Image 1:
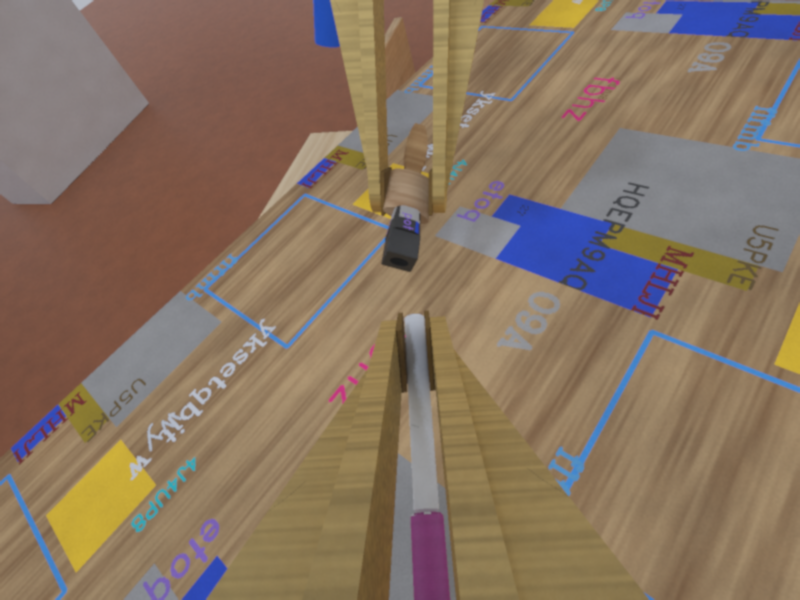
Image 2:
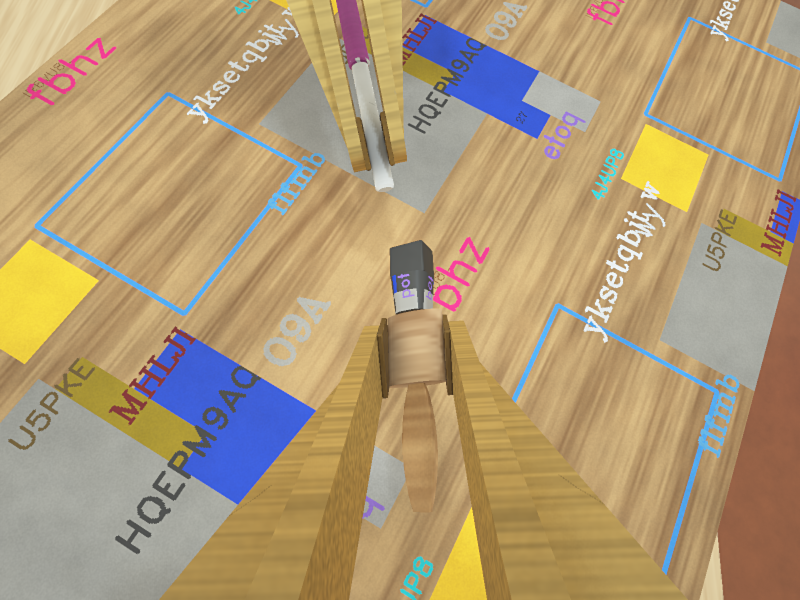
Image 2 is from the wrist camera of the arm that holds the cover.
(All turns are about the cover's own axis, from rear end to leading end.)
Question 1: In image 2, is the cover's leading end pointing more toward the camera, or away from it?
away

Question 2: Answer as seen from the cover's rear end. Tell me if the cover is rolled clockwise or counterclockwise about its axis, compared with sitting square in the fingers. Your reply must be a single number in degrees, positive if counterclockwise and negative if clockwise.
22

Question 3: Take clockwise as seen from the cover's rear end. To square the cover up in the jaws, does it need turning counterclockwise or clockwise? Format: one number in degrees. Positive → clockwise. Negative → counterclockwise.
22
